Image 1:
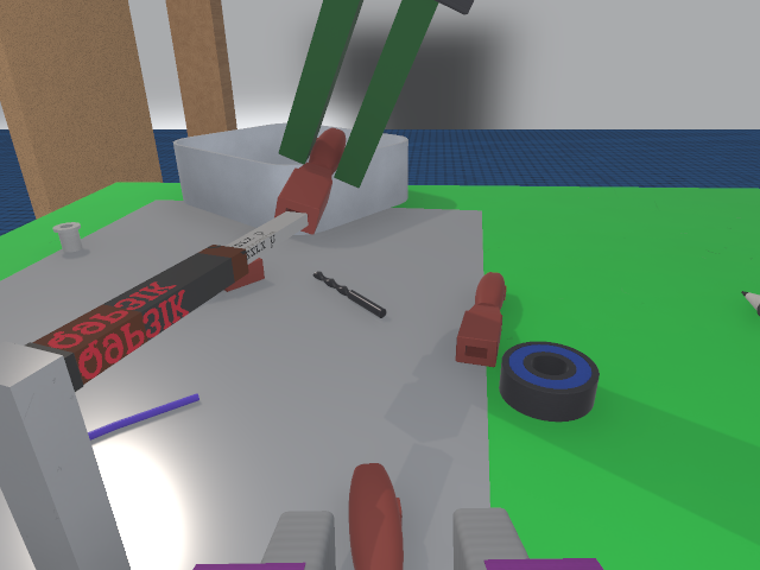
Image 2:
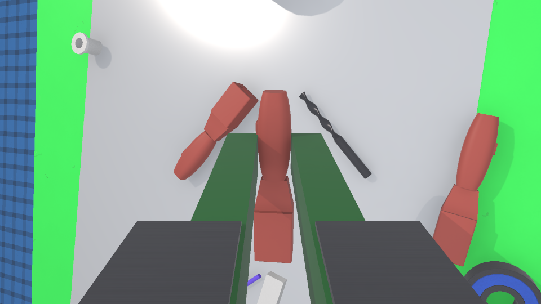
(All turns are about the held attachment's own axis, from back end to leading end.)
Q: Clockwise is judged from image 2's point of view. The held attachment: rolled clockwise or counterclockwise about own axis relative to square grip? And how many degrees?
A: clockwise, 6°
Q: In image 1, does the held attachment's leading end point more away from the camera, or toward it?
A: toward
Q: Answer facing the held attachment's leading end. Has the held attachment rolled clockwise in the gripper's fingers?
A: no
